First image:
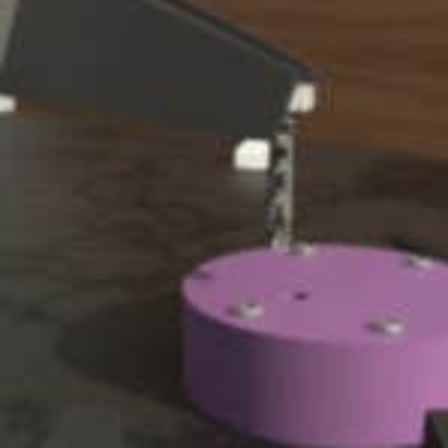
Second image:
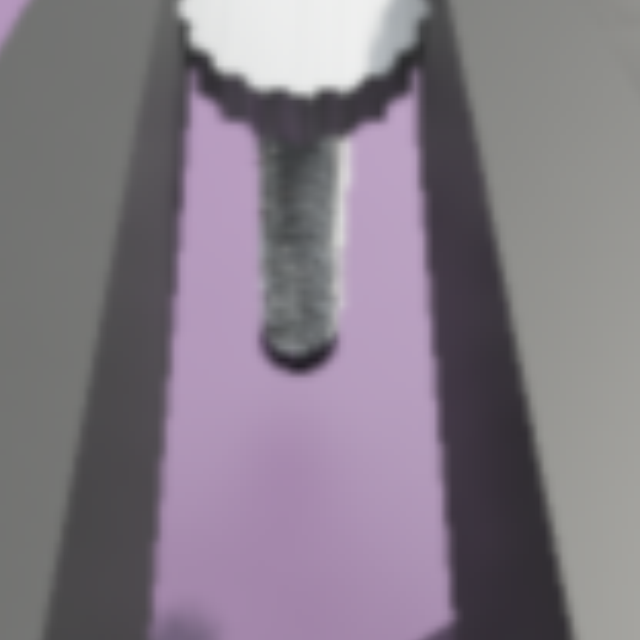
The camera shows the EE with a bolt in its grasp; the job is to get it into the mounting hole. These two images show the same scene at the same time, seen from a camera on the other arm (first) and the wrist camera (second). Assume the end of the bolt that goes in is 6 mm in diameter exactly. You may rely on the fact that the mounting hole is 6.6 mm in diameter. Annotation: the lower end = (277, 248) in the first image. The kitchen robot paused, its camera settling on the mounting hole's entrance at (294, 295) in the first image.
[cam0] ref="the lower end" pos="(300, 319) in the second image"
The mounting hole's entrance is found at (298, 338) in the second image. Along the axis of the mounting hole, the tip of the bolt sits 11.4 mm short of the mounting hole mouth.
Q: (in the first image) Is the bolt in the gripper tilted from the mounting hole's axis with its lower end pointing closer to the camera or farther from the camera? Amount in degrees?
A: 0°

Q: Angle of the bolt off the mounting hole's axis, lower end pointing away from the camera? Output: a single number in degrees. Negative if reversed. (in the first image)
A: 0

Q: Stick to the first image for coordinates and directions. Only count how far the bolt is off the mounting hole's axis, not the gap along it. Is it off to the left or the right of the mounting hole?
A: left

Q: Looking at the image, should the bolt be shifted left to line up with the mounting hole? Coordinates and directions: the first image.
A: No
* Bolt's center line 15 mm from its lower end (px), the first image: (279, 185)
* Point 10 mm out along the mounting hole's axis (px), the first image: (295, 255)
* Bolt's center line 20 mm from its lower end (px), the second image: (301, 170)
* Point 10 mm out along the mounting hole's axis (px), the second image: (299, 275)
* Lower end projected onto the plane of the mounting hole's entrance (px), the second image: (299, 389)
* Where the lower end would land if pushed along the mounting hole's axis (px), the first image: (275, 294)

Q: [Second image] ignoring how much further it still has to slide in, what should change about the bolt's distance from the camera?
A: make it farther

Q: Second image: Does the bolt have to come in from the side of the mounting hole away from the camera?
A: No
